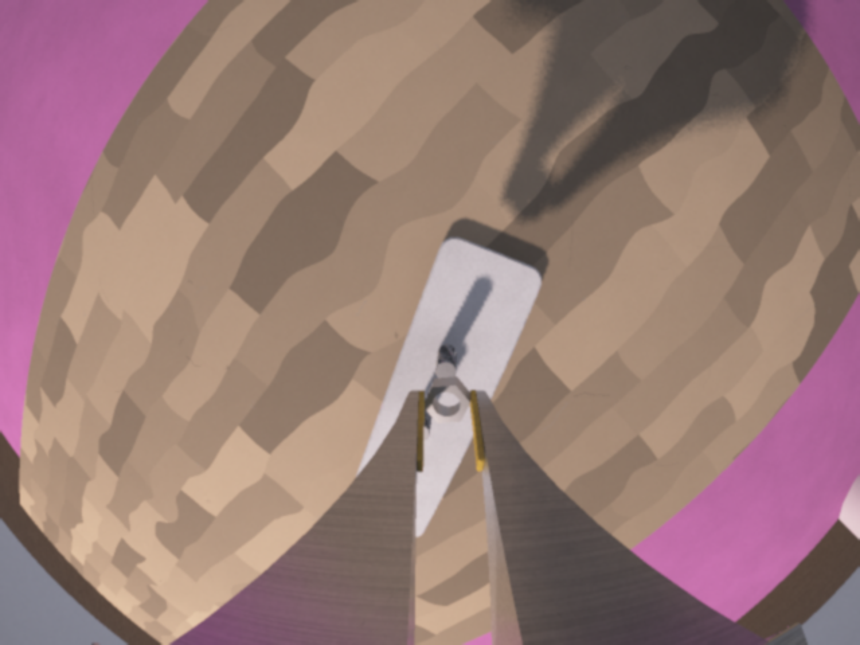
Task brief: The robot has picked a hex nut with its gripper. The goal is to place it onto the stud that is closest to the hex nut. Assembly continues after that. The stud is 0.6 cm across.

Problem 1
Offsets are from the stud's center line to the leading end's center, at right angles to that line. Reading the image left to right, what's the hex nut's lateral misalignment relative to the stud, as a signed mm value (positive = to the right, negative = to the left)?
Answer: +1 mm

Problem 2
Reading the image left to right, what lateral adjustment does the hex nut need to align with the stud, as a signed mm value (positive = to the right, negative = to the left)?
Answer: -1 mm

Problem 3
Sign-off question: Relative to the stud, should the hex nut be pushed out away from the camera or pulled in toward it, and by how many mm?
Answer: In toward the camera, 1 mm

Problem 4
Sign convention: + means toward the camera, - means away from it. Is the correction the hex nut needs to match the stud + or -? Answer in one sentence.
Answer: The correction is +.
